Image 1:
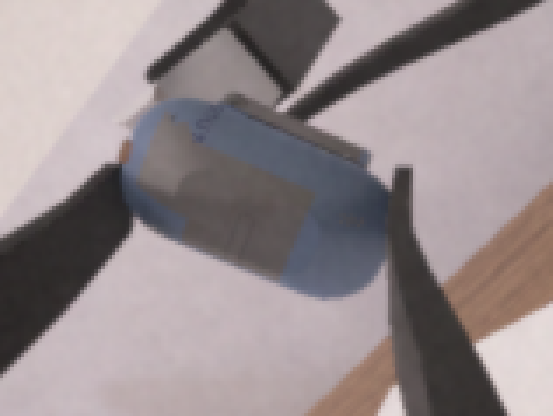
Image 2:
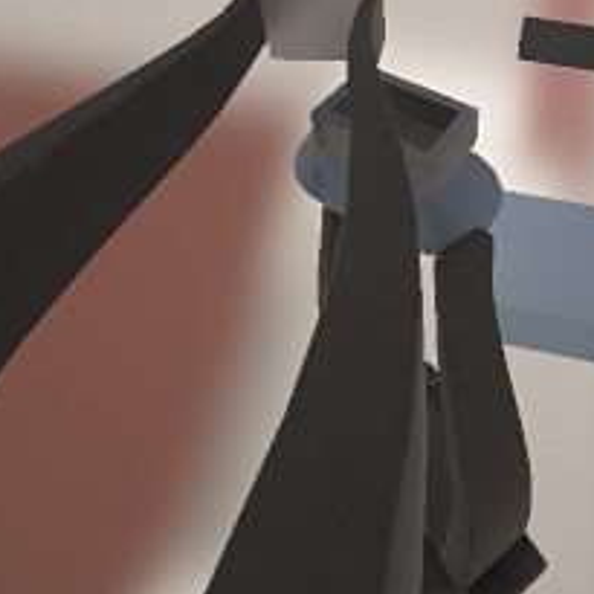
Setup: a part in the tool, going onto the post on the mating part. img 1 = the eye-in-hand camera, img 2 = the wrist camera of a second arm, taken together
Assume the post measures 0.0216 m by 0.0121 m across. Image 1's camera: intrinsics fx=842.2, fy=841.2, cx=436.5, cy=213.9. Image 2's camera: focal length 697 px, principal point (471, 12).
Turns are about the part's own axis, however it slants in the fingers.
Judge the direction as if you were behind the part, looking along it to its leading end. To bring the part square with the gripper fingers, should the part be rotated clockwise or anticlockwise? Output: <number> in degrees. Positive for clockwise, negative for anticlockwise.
-23.9

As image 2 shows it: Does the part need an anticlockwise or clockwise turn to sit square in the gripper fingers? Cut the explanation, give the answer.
Clockwise
